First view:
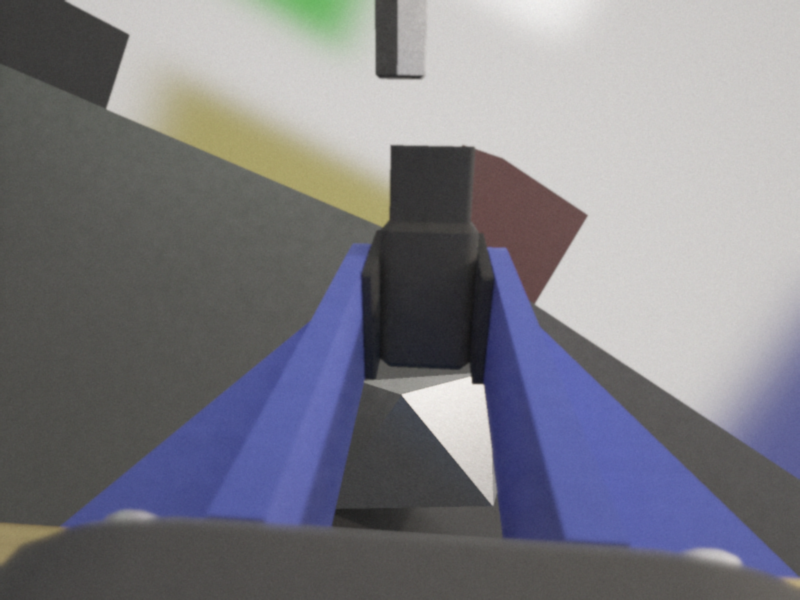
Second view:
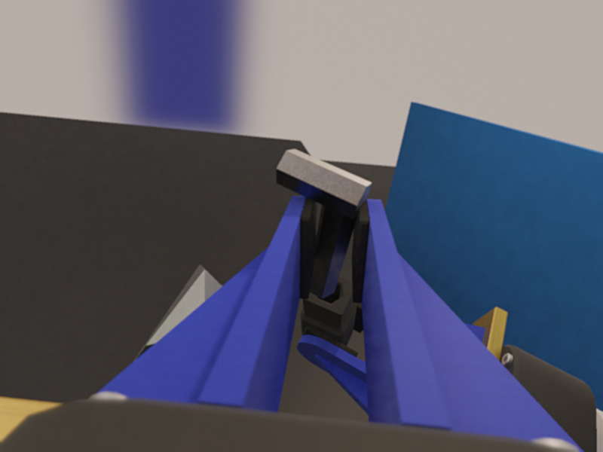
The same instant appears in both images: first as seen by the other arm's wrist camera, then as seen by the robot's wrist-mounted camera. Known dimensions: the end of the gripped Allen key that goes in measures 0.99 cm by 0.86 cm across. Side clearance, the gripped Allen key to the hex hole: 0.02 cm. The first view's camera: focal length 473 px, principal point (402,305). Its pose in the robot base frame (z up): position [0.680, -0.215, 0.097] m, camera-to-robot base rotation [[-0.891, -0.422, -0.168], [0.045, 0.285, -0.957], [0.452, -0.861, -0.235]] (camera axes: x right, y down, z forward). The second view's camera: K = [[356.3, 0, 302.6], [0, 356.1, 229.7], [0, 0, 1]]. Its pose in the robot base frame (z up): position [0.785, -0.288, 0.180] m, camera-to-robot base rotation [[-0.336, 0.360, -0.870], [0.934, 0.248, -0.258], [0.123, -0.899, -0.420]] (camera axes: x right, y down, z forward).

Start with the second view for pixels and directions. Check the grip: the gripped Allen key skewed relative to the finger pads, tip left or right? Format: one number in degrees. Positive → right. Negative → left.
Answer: -7
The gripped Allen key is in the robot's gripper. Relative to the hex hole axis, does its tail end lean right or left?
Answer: right
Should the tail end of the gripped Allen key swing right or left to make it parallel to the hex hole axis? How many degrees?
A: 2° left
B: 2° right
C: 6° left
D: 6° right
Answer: C
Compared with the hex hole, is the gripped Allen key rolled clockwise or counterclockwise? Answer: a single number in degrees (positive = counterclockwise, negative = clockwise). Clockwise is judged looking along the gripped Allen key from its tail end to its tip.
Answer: -3
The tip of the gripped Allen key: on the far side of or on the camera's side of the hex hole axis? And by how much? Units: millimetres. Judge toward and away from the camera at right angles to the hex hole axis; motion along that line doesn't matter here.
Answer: 5.5 mm to the camera's side
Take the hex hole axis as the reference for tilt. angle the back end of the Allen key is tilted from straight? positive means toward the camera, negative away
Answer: +3°
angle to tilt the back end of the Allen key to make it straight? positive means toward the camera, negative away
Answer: -3°
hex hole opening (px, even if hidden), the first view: (432,147)
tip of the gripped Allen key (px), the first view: (400,79)
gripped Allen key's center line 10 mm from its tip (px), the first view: (401,15)
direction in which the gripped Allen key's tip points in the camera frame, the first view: [-0.01, 0.92, 0.40]
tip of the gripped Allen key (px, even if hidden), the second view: (321,286)
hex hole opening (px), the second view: (329,290)
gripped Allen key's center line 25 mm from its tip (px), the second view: (331,244)
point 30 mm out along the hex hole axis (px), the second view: (331,240)
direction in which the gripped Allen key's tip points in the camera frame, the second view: [-0.07, 0.61, 0.79]
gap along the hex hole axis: 11.6 mm
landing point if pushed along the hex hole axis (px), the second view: (321,303)
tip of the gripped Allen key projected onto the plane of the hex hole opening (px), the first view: (399,146)
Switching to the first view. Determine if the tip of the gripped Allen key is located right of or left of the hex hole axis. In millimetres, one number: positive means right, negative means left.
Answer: -6.2
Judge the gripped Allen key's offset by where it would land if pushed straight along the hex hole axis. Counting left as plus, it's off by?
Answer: 6.2 mm
